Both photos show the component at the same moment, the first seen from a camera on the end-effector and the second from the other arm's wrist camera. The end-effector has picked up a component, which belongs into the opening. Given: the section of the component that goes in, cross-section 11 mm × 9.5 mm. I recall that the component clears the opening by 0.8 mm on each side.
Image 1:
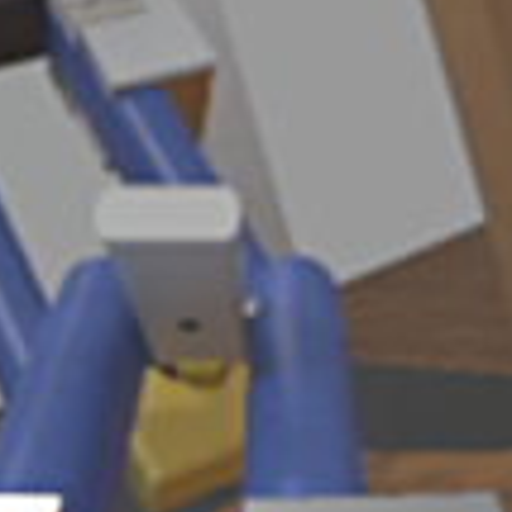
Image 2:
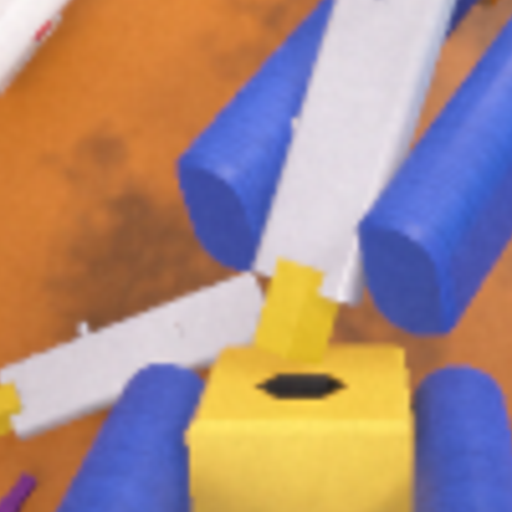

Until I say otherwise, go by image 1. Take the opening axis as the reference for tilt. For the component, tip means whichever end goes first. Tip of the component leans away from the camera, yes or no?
Yes
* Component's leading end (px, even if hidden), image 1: (205, 360)
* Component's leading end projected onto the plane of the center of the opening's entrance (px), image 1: (202, 369)
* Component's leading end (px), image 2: (285, 352)
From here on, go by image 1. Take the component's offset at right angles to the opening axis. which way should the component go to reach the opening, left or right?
left
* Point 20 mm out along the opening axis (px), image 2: (299, 236)
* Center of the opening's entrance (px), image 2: (301, 385)
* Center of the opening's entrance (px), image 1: (176, 349)
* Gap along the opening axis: 3 mm
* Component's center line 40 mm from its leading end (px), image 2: (373, 68)
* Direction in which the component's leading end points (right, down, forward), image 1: [-0.01, 0.40, 0.92]
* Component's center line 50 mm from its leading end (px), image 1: (180, 264)
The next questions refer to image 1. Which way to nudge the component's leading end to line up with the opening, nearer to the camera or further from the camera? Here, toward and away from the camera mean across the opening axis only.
Further
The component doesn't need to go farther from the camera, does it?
Yes, it does.
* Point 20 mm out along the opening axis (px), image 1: (192, 286)
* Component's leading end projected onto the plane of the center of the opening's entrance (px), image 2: (286, 374)
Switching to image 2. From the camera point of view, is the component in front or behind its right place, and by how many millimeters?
Behind, 5 mm
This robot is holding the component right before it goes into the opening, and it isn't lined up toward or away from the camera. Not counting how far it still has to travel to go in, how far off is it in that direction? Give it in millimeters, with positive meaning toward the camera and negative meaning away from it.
-5 mm
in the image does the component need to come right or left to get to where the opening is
right
